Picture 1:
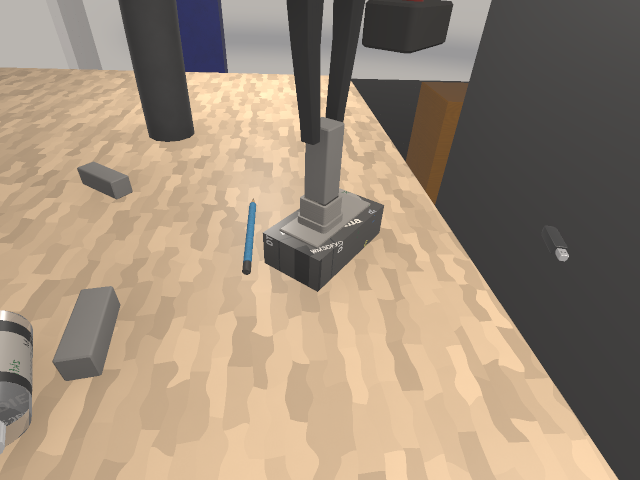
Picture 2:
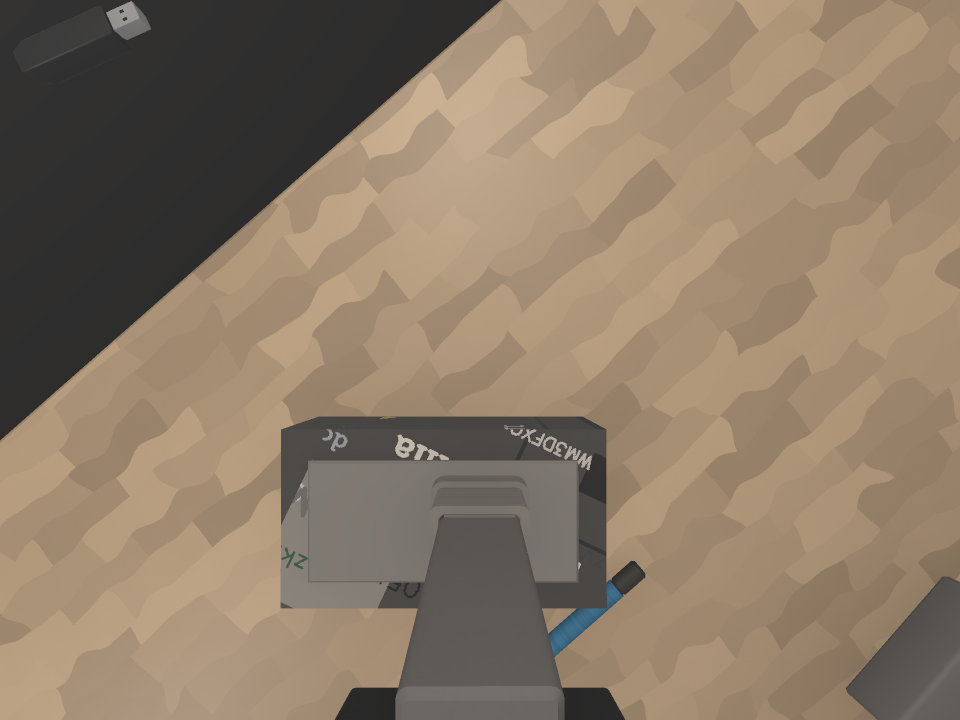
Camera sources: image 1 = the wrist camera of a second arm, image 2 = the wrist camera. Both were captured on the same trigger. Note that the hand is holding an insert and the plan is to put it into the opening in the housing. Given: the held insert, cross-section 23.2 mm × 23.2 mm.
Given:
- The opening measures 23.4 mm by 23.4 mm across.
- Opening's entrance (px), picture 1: (321, 196)
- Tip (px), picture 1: (321, 196)
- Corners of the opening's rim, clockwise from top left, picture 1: (303, 197), (318, 187), (339, 195), (324, 206)
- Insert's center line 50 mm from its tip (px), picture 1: (324, 143)
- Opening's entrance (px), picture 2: (479, 555)
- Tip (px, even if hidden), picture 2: (479, 556)
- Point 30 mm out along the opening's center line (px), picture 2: (479, 616)
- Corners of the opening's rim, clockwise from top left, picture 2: (439, 515), (520, 515), (520, 596), (439, 596)
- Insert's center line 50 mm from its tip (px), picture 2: (479, 685)
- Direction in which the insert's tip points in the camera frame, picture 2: [0.00, 0.00, 1.00]
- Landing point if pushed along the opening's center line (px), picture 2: (479, 556)
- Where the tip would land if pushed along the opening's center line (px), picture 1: (321, 196)
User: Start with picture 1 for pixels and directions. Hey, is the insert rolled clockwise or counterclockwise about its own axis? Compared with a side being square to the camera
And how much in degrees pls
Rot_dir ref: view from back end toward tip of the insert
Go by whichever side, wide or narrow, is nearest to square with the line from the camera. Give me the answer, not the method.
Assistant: Clockwise, 34°
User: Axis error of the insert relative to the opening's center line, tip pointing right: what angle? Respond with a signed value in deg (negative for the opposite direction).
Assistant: 0
